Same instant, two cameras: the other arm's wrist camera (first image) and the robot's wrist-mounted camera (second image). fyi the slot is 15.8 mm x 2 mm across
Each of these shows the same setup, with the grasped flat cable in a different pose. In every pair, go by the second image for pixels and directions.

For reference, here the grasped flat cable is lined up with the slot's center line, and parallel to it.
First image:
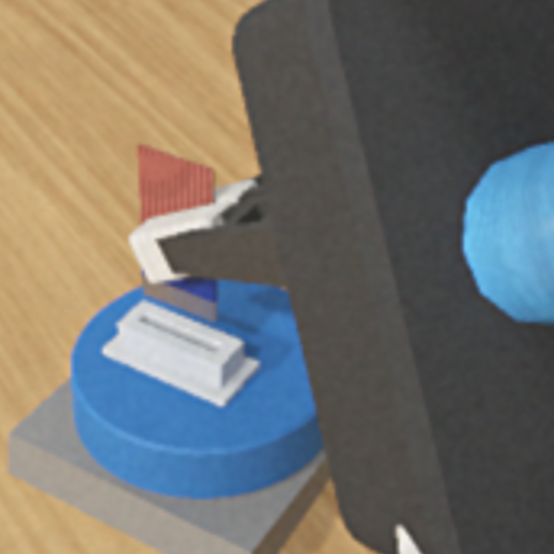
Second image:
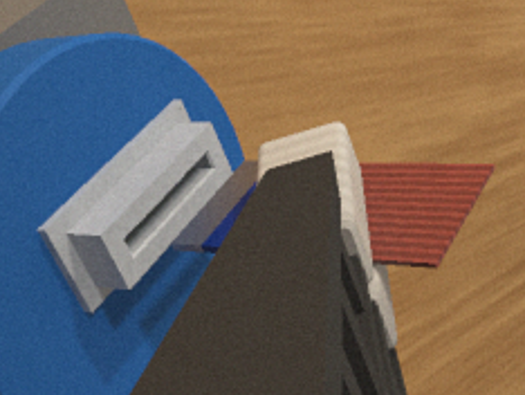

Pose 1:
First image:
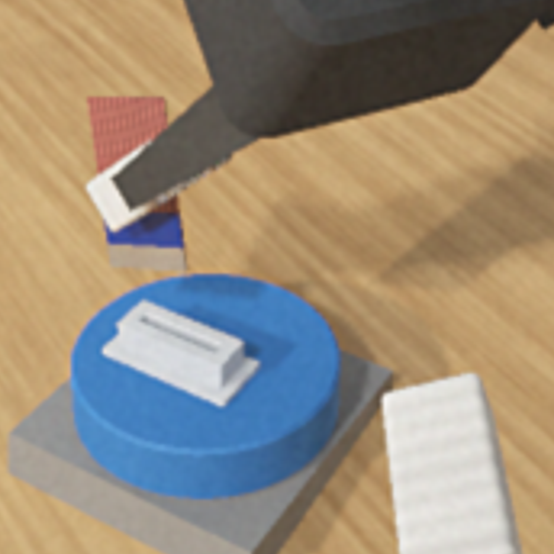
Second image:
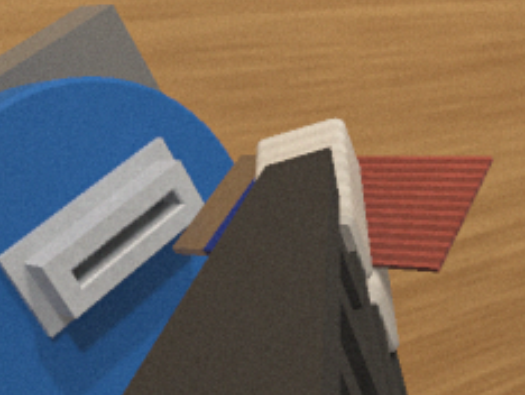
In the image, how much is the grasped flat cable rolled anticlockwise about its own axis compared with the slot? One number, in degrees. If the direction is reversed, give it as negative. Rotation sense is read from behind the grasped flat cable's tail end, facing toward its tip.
6.2
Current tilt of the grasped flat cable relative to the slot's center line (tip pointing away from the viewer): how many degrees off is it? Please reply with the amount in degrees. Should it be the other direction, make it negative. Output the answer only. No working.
-16.3
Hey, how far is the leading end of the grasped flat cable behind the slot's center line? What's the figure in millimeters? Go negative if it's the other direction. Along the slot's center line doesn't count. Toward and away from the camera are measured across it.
2
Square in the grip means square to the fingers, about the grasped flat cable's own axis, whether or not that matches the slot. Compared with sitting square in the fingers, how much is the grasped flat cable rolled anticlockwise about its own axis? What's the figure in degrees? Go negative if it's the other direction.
5.3
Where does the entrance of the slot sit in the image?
[129, 236]
